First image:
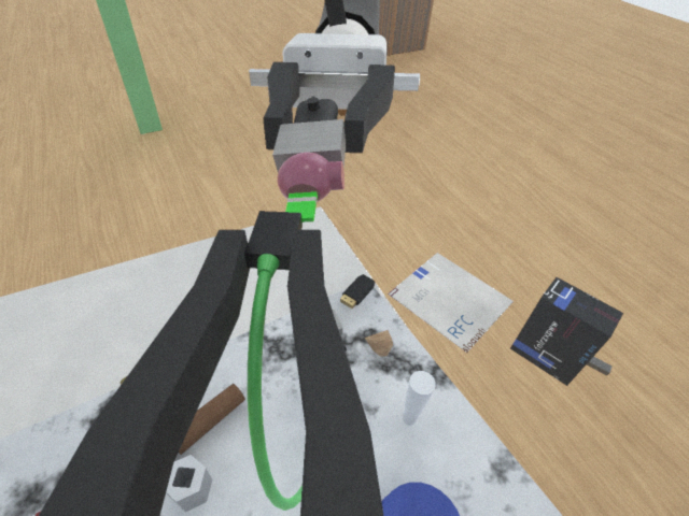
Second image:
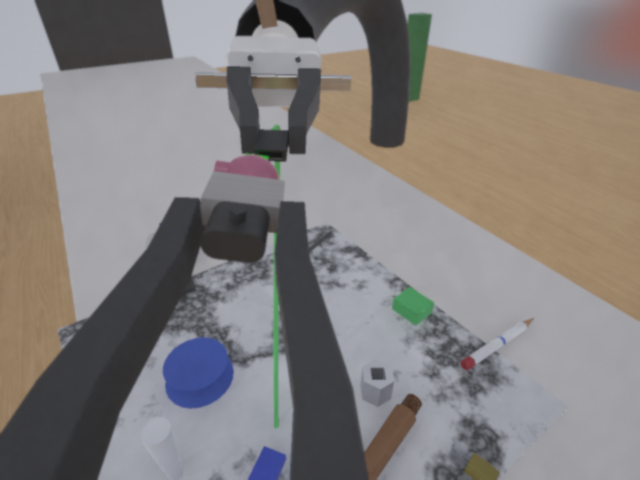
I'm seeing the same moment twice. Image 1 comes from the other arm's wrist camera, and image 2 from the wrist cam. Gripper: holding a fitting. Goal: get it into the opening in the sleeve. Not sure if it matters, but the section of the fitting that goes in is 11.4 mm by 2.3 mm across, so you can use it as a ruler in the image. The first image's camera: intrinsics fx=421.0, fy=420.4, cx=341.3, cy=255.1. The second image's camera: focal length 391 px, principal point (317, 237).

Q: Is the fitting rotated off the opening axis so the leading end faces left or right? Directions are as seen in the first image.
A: Right
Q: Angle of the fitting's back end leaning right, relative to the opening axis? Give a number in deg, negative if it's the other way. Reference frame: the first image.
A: -3
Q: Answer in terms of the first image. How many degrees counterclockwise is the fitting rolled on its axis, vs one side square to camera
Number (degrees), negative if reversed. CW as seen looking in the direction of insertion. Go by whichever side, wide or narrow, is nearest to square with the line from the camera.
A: -18
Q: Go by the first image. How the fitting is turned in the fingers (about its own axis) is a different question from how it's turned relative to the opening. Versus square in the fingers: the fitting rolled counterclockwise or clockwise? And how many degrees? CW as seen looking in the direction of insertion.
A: Clockwise, 7 degrees
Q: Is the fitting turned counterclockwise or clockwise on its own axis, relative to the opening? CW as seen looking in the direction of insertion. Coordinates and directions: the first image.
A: Clockwise
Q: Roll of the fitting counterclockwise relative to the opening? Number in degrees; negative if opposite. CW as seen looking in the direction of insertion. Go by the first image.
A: -7
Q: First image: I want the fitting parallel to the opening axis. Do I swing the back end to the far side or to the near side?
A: Far side
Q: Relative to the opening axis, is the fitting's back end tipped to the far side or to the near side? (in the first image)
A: Near side
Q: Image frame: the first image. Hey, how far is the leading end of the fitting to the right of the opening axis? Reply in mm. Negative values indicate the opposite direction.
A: +6.7
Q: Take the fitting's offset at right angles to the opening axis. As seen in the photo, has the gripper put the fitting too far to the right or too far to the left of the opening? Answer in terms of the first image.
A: It has put it too far to the right.
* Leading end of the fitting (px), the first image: (299, 220)
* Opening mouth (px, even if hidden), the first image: (281, 218)
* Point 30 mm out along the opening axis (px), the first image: (293, 175)
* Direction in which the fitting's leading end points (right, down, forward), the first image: [-0.05, 0.75, -0.66]
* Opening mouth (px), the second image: (270, 155)
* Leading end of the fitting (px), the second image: (256, 156)
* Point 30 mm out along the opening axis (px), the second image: (264, 186)
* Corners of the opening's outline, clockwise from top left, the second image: (258, 152), (282, 153), (282, 158), (258, 157)
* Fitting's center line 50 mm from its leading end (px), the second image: (244, 203)
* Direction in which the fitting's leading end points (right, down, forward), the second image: [-0.03, -0.54, 0.84]
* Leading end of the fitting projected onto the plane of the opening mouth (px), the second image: (257, 156)
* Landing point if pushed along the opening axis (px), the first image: (298, 221)
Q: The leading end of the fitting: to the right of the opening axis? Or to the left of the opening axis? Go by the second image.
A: Left
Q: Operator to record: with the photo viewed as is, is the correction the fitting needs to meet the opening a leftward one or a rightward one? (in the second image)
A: Rightward
